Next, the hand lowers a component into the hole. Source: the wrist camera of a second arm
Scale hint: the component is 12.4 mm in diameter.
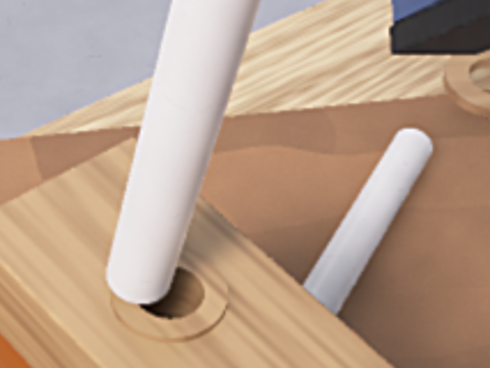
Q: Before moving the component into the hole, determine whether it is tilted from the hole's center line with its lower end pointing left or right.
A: left
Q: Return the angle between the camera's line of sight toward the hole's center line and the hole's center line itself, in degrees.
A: 41.2
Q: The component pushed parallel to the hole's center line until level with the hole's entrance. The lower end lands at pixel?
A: (138, 280)
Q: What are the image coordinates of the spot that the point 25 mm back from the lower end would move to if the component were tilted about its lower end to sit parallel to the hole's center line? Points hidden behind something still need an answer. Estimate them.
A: (141, 181)
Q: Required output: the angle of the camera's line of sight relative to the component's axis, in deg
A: 35.5
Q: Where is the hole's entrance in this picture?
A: (169, 292)
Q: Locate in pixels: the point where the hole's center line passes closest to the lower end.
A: (169, 287)
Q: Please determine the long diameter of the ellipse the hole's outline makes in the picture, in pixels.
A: 71
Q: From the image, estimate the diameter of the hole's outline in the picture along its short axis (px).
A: 53
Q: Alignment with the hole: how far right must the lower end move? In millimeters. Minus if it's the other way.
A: +5.9
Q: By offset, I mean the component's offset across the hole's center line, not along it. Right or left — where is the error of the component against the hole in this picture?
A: Left
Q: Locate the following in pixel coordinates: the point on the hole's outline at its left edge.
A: (134, 290)
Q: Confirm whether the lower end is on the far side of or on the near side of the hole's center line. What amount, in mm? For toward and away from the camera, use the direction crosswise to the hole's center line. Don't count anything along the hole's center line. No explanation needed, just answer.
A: 2.5 mm to the far side
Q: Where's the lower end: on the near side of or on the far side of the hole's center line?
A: far side
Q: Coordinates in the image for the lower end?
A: (138, 276)
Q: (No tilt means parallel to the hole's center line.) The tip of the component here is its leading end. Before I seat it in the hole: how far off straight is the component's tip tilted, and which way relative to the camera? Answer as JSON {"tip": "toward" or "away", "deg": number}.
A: {"tip": "away", "deg": 7.0}
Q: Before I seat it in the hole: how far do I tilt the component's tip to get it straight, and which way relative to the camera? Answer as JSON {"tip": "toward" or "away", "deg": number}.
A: {"tip": "toward", "deg": 7.0}
